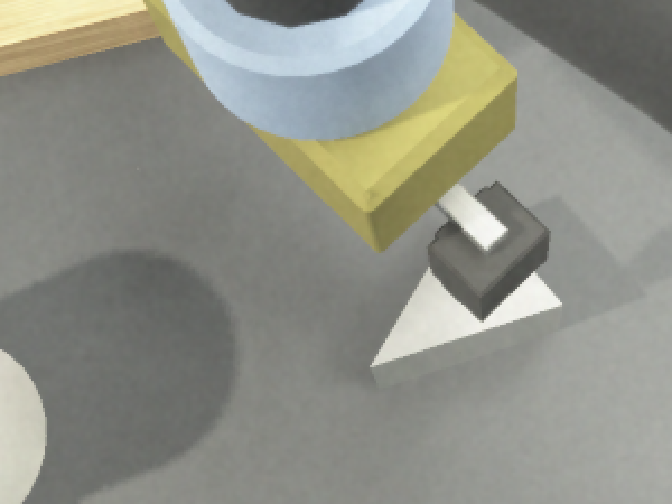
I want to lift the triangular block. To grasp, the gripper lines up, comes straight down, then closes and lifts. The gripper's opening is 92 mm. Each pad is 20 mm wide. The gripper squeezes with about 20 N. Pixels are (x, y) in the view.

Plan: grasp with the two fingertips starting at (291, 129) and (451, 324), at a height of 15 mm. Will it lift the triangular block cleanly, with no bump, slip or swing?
No
